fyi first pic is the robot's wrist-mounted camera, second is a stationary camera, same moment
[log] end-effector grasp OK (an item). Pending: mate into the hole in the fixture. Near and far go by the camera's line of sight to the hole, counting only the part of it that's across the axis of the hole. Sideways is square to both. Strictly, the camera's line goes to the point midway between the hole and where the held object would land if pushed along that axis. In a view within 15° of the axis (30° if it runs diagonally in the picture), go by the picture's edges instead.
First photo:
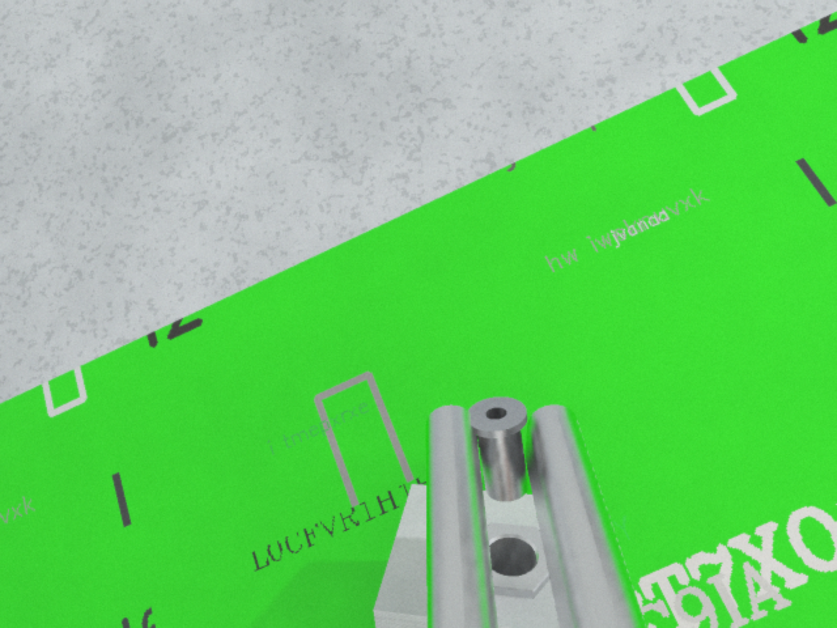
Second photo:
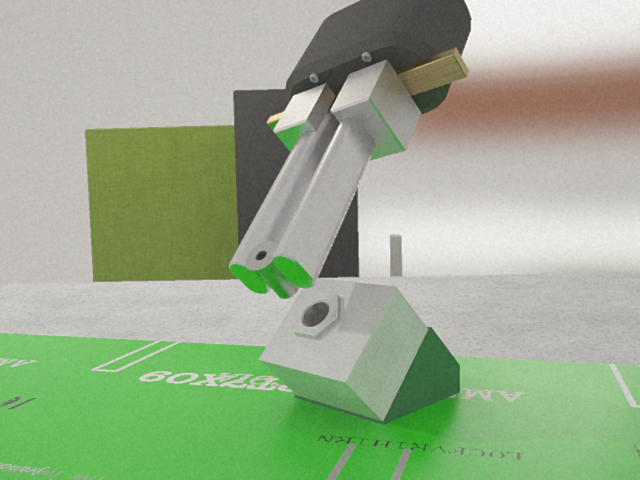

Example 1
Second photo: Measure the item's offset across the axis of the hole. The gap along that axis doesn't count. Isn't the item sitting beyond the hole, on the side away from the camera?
No

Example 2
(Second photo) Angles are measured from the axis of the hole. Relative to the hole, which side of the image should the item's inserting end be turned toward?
Right

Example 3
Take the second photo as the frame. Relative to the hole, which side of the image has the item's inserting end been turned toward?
Left

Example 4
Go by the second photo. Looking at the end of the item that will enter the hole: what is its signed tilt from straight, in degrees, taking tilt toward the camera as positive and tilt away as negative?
-6°

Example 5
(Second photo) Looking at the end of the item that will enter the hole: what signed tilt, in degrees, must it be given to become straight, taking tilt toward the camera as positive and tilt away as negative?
6°
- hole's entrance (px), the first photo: (510, 554)
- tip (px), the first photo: (506, 487)
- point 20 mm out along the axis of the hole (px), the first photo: (510, 498)
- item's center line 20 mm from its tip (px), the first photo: (497, 424)
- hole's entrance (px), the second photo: (315, 313)
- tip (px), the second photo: (288, 288)
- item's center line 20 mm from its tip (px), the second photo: (265, 260)
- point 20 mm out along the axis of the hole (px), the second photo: (291, 286)
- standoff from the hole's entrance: 21.6 mm
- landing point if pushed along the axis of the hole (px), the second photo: (314, 317)
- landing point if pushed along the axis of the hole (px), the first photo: (507, 548)

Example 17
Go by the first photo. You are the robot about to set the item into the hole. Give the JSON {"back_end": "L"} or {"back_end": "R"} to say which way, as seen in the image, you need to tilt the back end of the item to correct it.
{"back_end": "R"}

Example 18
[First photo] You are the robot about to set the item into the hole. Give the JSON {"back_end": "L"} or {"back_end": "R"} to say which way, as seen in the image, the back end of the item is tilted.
{"back_end": "L"}

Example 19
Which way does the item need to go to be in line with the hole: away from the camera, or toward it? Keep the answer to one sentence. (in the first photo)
It needs to go toward the camera.

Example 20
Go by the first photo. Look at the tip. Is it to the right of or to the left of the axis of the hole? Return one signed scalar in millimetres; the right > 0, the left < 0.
-1.0

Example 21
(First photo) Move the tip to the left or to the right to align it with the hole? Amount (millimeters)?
right, 1.0 mm
